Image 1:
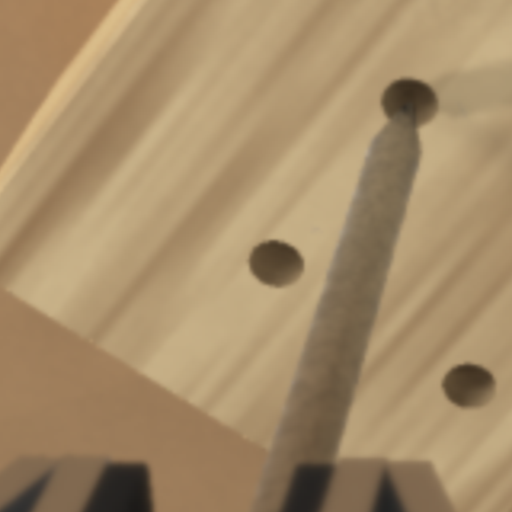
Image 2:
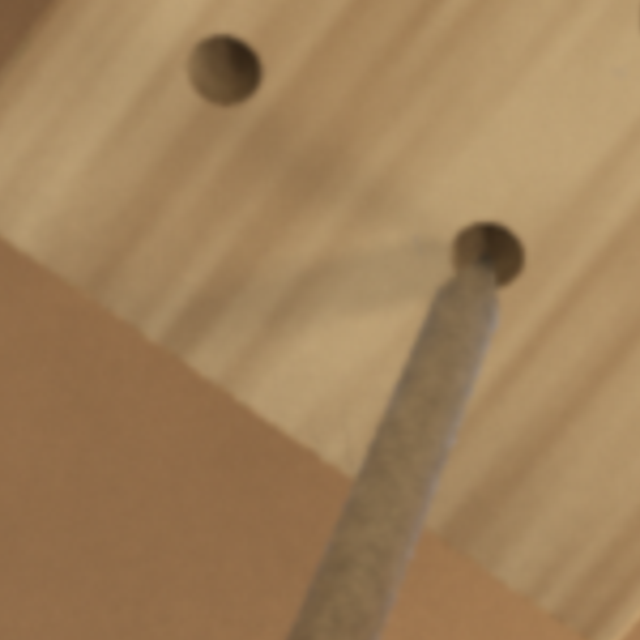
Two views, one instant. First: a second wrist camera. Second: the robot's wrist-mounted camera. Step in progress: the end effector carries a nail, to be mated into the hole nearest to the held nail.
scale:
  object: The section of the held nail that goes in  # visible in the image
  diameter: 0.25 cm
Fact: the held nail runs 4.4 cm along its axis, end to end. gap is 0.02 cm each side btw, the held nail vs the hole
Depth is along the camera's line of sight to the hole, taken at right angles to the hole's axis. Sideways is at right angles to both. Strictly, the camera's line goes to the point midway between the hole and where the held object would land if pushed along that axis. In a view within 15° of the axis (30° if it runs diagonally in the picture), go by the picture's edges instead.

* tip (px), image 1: [409, 105]
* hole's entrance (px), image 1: [409, 103]
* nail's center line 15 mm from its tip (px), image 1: [346, 312]
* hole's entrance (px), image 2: [487, 255]
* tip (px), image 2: [486, 258]
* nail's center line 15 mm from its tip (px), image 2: [394, 488]
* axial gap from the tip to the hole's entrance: 0.2 mm
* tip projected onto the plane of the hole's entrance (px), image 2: [487, 256]
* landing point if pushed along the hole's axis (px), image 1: [410, 103]
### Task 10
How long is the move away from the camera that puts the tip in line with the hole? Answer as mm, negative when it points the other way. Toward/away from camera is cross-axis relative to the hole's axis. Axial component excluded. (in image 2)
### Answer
0.0
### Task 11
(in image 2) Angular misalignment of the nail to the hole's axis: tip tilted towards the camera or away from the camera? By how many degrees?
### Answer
0°
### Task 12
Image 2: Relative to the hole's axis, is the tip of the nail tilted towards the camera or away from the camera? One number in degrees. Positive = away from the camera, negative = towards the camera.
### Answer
0
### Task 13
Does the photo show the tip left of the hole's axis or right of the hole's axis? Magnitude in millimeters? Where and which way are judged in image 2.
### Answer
0.0 mm
